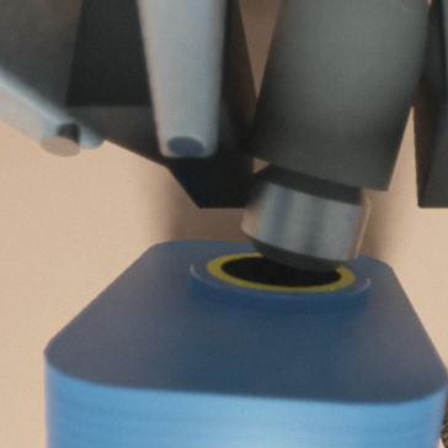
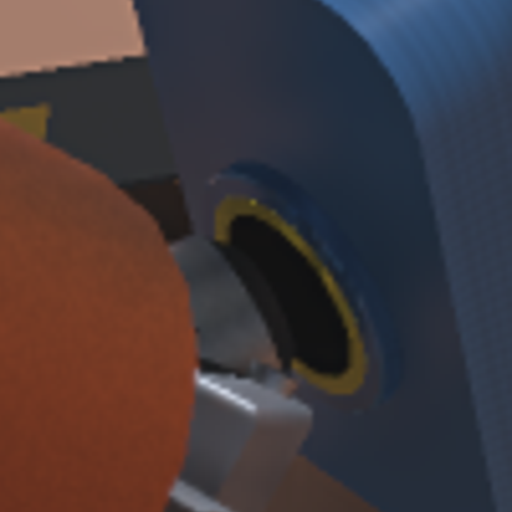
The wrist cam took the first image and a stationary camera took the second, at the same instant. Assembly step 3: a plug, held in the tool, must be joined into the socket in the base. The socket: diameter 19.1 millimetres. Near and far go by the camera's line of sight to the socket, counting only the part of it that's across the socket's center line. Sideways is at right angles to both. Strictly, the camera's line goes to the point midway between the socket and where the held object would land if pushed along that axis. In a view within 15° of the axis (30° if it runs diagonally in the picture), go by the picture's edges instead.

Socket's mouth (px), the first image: [281, 270]
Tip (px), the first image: [295, 258]
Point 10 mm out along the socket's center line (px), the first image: [286, 207]
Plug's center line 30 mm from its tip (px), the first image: [344, 64]
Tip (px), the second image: [260, 304]
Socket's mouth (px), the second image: [288, 296]
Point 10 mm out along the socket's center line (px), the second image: [206, 352]
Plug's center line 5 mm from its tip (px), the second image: [215, 329]
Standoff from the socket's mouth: 2 mm
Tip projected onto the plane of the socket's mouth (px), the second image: [277, 293]
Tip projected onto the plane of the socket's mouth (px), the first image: [294, 270]
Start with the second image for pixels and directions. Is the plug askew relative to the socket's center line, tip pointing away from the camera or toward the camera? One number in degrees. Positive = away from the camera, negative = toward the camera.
-7
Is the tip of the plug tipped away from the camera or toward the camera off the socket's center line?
Toward
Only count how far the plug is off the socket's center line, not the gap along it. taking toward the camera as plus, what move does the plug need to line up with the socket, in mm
+2 mm
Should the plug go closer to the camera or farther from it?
Closer
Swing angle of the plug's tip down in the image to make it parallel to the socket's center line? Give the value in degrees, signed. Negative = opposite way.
-6
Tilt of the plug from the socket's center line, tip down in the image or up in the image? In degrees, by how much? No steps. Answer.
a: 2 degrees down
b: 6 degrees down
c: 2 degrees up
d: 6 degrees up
b
